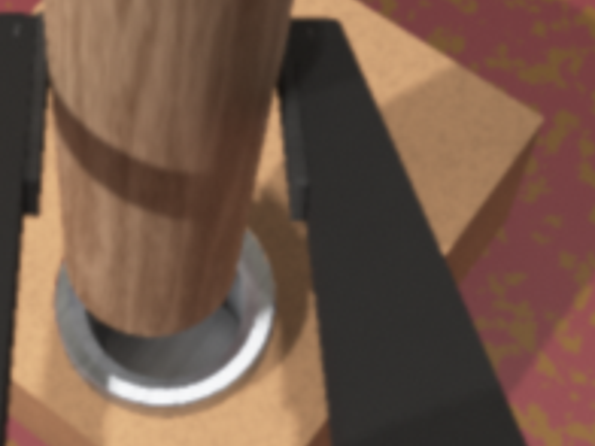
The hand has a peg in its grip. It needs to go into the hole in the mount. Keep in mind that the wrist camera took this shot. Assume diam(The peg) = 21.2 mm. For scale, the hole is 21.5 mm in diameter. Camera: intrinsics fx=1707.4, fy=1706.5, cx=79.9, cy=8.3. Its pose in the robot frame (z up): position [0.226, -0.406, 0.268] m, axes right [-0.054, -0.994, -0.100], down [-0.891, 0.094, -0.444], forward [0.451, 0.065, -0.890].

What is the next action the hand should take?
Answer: Swing the peg's top 5° left, pivoting on its tip. Shift the peg 1.0 mm to the far side. Then slide it straight in.
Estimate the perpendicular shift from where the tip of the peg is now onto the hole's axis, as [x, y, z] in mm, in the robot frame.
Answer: [1.1, -0.3, 0.0]
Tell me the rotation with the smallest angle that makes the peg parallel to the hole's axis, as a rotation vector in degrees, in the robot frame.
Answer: [-5, 0, 0]
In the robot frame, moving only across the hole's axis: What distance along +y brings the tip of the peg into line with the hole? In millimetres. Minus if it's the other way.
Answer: -0.3
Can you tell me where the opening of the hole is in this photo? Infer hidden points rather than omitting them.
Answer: [163, 295]
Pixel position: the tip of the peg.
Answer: [151, 250]
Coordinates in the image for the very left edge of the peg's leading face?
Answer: [65, 264]
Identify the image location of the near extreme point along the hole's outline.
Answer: [178, 373]
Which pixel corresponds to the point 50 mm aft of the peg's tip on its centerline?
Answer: [162, 82]
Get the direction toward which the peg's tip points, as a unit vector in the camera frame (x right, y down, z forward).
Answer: [0.02, 0.45, 0.89]
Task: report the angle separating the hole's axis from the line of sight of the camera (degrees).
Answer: 17°
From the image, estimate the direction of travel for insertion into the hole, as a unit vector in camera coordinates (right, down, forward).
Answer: [0.10, 0.44, 0.89]
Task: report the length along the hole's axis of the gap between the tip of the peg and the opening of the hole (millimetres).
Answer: 22.0 mm
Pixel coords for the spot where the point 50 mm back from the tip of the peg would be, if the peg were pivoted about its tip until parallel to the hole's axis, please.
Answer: [118, 82]
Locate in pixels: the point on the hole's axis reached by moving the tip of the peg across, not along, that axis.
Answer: [153, 241]
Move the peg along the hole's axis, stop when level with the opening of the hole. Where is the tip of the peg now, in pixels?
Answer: [161, 303]
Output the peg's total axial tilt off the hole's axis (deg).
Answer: 5°
